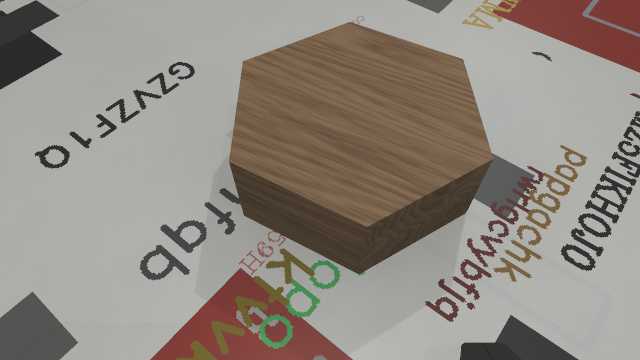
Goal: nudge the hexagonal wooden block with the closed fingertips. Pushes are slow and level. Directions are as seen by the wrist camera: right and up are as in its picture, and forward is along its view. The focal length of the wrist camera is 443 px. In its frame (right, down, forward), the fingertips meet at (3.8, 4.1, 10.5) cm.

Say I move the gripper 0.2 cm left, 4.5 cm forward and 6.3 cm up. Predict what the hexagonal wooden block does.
It slides, and turns counterclockwise by about 40° (seen from above).

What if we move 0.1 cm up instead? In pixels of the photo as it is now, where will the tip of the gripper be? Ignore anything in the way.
(479, 347)
